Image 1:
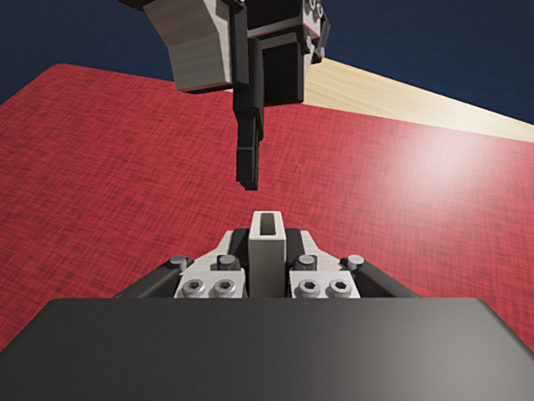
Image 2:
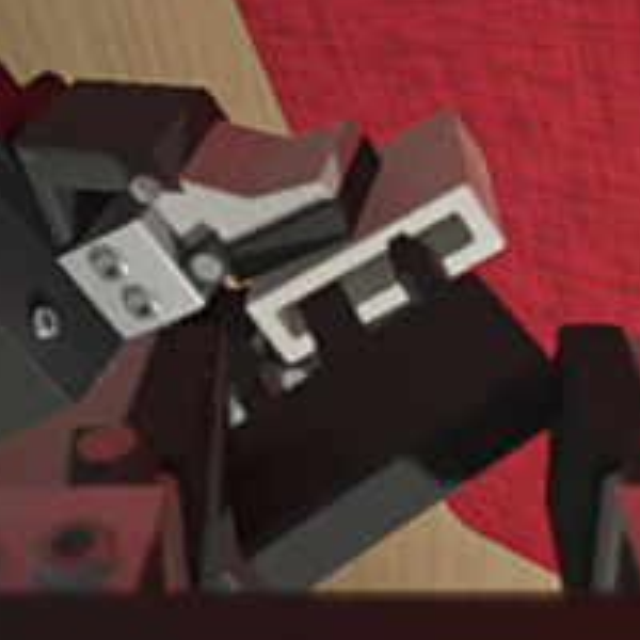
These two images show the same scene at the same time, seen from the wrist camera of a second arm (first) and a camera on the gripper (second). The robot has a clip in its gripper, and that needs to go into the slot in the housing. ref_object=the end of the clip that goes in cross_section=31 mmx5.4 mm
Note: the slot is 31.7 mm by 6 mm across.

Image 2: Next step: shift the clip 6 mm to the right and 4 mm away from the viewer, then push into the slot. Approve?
Not yet. Swing the clip's back end 13° to the left and 7° away from the viewer, pivoting on its leading end. Then make that move, and slide it straight in.

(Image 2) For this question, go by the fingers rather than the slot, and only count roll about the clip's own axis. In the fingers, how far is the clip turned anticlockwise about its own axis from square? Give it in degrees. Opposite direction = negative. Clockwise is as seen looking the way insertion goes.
31
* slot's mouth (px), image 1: (267, 222)
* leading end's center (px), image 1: (248, 186)
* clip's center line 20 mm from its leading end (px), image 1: (250, 131)
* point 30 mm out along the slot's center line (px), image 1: (267, 140)
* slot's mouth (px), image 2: (373, 277)
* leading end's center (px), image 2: (325, 303)
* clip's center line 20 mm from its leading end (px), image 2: (357, 370)
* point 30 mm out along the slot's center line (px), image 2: (372, 397)
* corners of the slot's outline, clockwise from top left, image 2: (271, 312), (457, 208), (478, 241), (294, 341)
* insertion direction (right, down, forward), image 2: [-0.01, -0.44, 0.90]
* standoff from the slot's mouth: 14 mm
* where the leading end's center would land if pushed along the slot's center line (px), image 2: (329, 253)
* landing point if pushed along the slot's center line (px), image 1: (248, 224)
